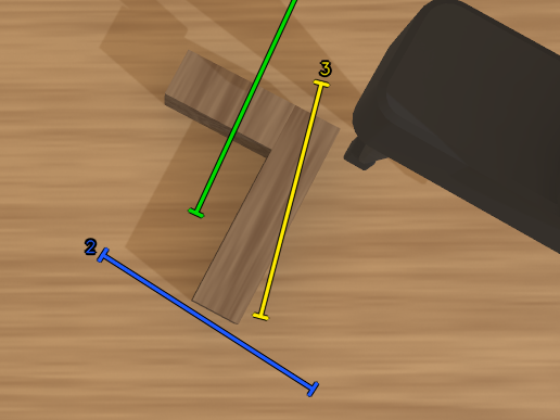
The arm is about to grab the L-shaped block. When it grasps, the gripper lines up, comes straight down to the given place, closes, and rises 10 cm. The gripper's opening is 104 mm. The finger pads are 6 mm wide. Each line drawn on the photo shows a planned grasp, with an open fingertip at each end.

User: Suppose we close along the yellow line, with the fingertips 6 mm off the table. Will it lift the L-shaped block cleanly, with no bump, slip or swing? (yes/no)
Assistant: no
